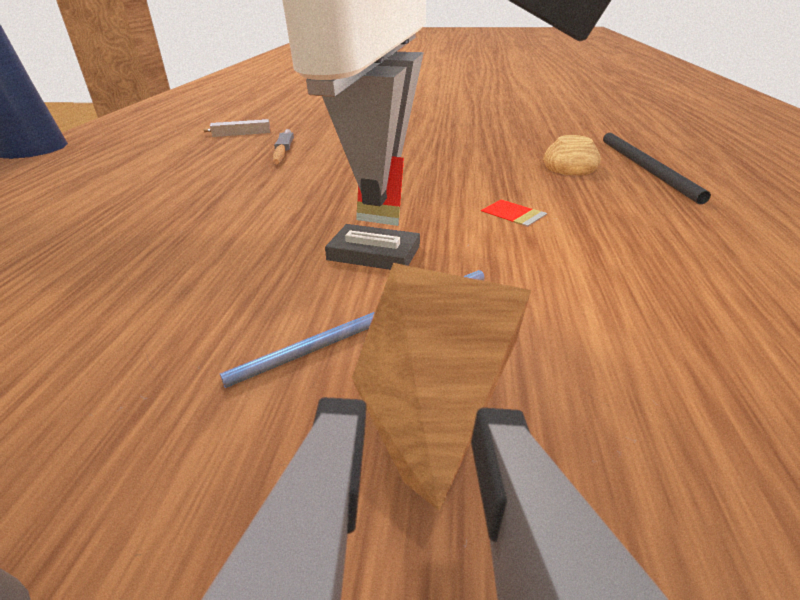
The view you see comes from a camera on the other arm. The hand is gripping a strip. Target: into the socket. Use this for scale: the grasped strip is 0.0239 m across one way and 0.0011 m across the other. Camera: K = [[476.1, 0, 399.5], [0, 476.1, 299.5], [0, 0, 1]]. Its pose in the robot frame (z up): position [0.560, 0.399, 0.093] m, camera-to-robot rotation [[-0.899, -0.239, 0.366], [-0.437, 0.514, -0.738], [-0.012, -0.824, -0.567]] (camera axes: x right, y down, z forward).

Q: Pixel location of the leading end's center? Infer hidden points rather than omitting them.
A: [377, 222]
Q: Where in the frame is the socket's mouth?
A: [372, 235]
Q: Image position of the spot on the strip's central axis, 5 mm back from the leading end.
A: [377, 213]
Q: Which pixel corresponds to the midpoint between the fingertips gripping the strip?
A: [380, 193]
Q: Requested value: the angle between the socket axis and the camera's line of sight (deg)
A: 63 degrees
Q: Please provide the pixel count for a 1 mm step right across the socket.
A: 1.9
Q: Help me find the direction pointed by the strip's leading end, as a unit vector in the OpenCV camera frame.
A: [-0.08, 0.94, 0.33]
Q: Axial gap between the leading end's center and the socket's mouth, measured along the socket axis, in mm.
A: 6 mm
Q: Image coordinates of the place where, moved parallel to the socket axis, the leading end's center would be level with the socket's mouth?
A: [377, 233]
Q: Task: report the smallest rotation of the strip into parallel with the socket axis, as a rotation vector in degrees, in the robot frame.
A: [-16, -2, 0]
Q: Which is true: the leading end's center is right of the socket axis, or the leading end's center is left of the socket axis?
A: Right
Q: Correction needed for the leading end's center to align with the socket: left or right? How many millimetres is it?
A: Left, 3 mm
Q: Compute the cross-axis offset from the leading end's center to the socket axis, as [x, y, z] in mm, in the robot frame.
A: [1.0, 4.1, 0.0]
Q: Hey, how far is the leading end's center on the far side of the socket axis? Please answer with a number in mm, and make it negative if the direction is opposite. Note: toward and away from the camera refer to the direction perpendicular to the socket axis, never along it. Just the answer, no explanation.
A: 3
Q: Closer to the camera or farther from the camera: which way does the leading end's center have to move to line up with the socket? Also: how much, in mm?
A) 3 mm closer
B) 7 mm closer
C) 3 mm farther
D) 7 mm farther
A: A
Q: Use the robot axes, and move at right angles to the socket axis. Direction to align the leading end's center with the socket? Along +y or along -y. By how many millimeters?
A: +y, 4 mm
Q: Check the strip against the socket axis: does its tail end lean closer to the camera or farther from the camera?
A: Farther
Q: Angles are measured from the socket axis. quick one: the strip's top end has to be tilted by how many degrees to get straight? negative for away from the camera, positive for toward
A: +15°
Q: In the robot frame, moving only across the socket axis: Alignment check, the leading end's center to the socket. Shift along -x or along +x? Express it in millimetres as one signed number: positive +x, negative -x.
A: 1
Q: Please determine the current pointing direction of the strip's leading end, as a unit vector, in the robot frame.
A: [-0.03, 0.27, -0.96]
